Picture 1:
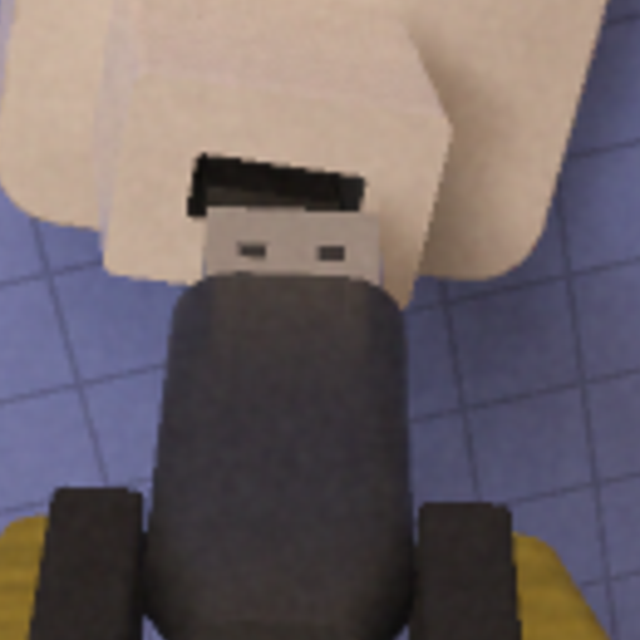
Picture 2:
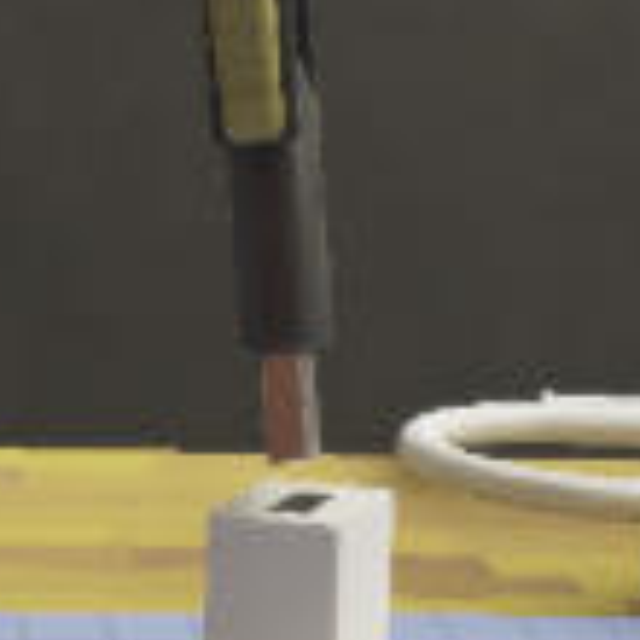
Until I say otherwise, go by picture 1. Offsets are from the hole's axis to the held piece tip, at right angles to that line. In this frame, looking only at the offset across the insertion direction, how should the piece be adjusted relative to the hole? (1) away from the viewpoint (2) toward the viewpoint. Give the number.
2
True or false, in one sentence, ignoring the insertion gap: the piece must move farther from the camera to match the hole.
False, it must not move farther from the camera.
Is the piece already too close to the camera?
No
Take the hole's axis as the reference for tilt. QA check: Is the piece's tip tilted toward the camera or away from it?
The tip is tilted 4° toward the camera.
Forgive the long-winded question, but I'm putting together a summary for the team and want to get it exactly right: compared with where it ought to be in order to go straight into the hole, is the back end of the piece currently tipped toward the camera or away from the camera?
Away
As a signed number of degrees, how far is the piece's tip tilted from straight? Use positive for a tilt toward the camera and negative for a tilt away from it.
+4°
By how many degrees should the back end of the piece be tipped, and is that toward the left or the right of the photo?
9°, toward the right.
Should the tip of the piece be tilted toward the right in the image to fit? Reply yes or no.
no
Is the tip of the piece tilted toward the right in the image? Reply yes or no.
yes
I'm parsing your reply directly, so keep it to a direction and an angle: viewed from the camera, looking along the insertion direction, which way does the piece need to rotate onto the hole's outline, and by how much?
clockwise 10°
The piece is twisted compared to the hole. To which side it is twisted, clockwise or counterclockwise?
Counterclockwise
